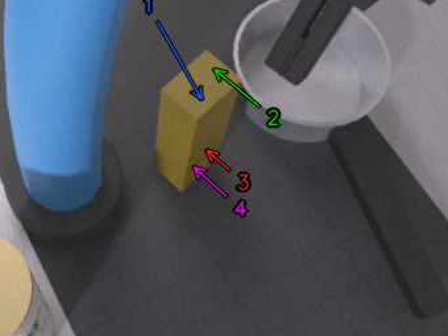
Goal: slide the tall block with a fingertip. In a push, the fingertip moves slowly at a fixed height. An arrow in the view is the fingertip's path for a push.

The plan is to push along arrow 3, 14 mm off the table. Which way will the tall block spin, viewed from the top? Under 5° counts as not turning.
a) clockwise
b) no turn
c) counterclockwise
c
